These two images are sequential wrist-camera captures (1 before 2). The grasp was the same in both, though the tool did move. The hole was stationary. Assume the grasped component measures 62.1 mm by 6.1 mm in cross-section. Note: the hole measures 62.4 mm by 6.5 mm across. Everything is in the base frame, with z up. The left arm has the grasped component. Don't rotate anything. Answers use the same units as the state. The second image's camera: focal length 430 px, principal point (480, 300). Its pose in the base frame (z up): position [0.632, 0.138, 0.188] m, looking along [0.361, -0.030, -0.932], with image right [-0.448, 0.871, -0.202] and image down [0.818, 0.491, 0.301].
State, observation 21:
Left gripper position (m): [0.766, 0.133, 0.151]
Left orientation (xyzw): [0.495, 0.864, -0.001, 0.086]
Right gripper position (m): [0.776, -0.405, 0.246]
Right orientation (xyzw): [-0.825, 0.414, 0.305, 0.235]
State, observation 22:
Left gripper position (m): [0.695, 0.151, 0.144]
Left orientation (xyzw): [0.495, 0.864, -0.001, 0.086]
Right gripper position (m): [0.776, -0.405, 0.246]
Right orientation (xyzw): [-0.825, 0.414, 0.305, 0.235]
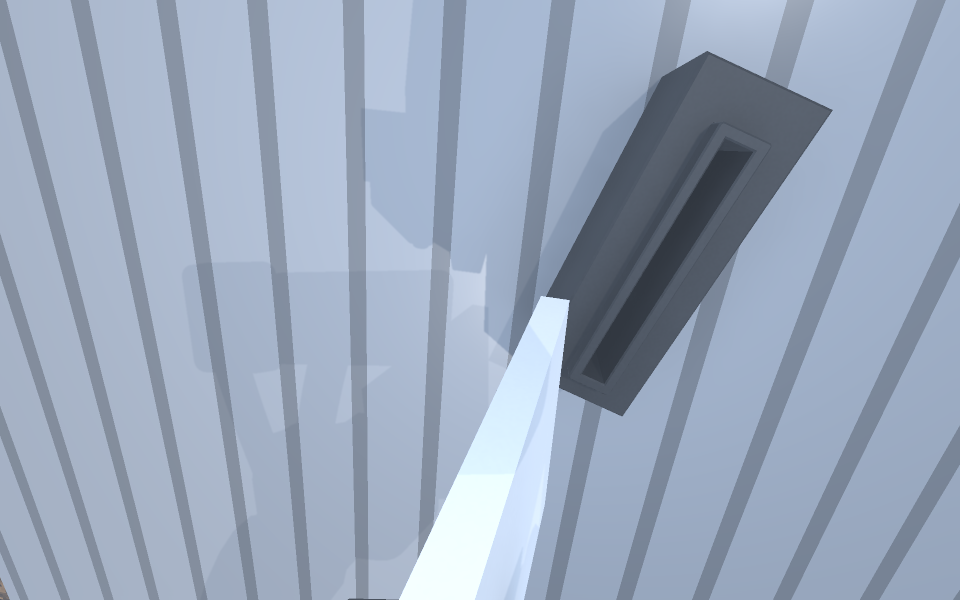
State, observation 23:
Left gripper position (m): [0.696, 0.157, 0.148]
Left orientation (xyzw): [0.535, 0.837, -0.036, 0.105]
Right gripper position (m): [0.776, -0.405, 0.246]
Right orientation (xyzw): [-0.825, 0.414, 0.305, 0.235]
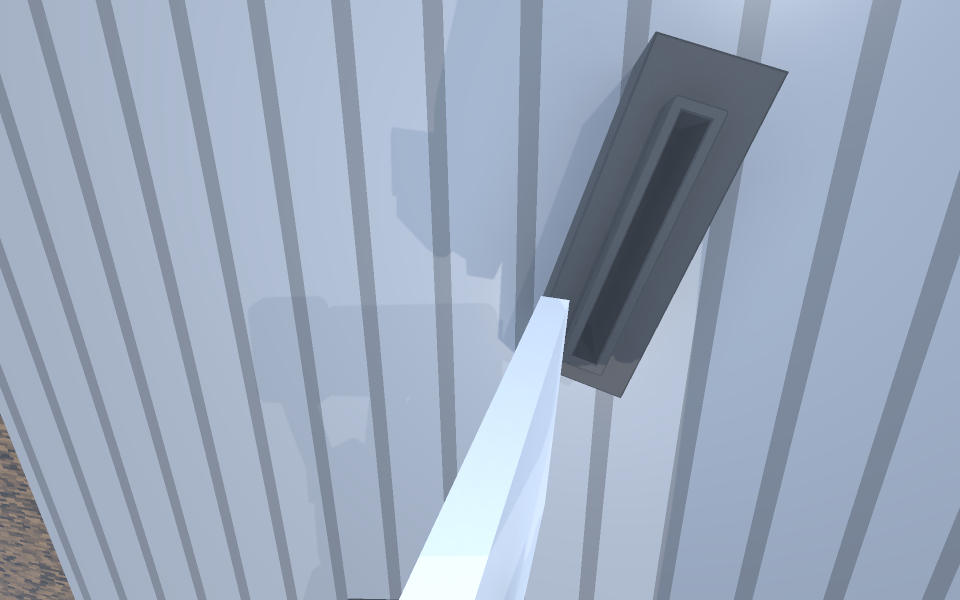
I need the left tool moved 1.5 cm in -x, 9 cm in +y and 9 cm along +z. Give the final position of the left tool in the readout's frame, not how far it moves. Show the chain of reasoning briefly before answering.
Now at [0.696, 0.157, 0.148]
Move by [-0.015, 0.090, 0.090]
x: 0.696 - 0.015 = 0.681
y: 0.157 + 0.090 = 0.247
z: 0.148 + 0.090 = 0.238
So: [0.681, 0.247, 0.238]
